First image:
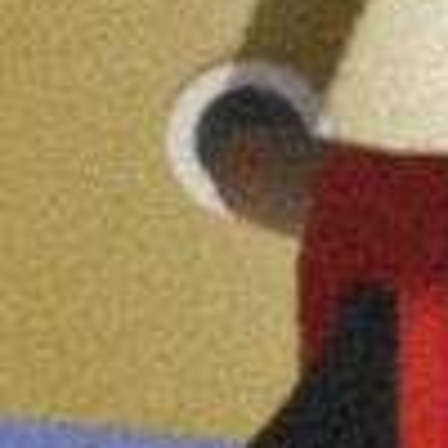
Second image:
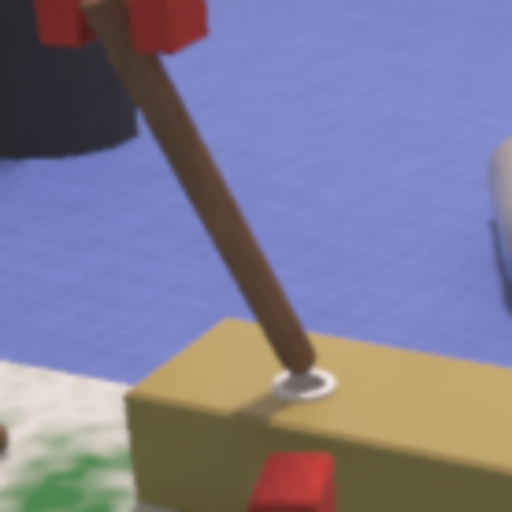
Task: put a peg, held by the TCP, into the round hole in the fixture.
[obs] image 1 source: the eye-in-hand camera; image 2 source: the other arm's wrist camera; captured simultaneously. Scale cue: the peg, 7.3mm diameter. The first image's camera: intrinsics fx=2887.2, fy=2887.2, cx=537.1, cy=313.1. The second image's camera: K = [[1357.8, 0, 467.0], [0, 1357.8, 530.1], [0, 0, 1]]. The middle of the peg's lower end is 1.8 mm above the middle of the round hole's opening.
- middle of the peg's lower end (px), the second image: (305, 370)
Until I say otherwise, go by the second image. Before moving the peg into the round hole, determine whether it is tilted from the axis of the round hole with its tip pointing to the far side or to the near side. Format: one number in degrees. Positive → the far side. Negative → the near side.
8
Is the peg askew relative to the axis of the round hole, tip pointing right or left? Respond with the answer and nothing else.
right
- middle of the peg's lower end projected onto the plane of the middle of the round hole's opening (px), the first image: (253, 164)
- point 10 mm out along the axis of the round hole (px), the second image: (301, 335)
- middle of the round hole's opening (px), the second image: (303, 382)
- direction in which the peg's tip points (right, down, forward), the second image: [0.34, 0.69, 0.64]
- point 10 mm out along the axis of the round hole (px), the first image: (236, 186)
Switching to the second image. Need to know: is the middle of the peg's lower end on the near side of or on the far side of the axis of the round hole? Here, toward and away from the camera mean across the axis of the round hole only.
far side
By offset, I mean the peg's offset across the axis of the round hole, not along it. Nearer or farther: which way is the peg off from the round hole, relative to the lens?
Farther
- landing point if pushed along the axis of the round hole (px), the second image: (305, 379)
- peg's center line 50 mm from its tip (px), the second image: (183, 146)
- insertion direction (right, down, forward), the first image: [0.01, -0.37, 0.93]
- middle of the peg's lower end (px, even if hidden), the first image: (251, 171)
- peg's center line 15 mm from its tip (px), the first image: (296, 184)
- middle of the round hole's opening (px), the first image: (250, 142)
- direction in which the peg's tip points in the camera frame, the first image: [-0.30, -0.10, 0.95]
